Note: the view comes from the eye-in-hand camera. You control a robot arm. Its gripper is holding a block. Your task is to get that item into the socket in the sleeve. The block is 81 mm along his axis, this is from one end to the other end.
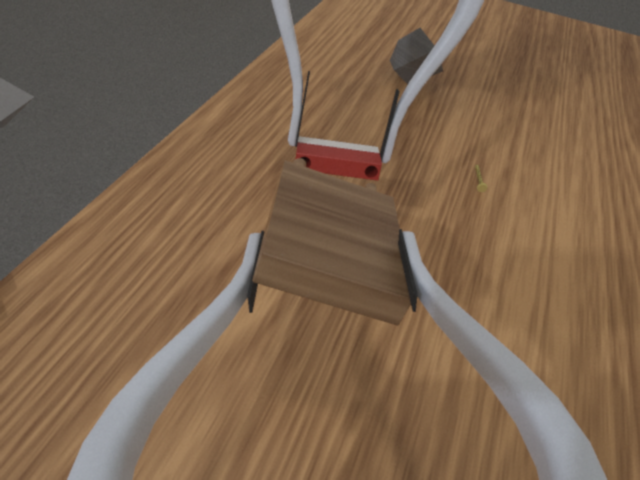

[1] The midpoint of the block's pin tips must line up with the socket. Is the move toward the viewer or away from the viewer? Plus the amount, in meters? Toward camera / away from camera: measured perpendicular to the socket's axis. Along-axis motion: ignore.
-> 0.0065 m away

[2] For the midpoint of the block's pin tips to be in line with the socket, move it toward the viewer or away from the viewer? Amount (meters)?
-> 0.0065 m away

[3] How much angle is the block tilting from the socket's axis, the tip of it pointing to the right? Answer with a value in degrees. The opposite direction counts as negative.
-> 1

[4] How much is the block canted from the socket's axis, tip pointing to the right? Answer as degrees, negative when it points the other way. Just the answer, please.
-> 1

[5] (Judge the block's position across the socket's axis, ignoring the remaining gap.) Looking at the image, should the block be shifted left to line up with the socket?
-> No

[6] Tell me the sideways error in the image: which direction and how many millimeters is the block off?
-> Left, 1.3 mm

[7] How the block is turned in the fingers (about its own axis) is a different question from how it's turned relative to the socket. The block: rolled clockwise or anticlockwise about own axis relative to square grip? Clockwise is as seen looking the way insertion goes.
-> Clockwise

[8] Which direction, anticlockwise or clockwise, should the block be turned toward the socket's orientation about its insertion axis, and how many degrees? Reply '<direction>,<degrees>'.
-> anticlockwise,12

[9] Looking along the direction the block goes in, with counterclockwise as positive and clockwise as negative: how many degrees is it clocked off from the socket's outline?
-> -12°

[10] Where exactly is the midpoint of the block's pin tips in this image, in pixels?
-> [335, 176]

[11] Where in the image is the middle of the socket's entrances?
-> [337, 167]

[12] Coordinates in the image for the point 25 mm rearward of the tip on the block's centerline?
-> [334, 202]

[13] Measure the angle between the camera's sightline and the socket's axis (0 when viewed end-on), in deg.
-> 23

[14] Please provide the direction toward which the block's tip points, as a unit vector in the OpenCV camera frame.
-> [0.03, -0.52, 0.85]

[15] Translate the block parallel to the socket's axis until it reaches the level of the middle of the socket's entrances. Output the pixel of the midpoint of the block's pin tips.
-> [334, 154]

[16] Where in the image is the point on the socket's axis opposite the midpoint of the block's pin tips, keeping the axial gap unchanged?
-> [339, 189]

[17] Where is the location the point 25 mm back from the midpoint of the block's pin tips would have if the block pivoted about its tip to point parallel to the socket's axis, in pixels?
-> [336, 202]
